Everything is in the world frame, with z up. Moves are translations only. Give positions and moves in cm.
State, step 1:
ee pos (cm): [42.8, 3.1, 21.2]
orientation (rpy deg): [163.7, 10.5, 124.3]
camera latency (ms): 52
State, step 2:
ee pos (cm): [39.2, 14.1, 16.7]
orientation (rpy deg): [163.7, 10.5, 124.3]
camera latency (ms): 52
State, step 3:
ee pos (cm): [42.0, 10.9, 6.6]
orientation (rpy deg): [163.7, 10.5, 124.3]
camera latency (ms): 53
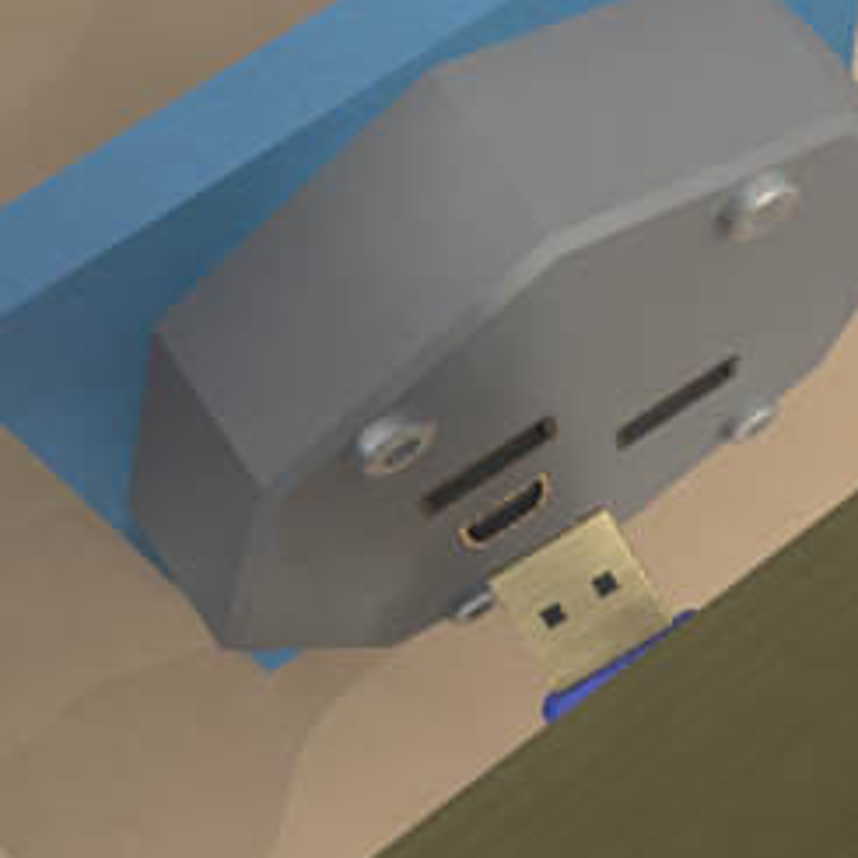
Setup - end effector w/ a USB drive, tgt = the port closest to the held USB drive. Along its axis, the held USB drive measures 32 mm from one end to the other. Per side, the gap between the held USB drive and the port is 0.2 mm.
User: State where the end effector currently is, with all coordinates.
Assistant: [42.0, 10.9, 6.6]

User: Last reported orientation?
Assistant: [163.7, 10.5, 124.3]

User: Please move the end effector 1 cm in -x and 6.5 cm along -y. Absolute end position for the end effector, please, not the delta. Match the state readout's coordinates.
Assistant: [41.0, 4.4, 6.6]

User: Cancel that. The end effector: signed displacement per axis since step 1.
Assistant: [-0.8, 7.8, -14.6]
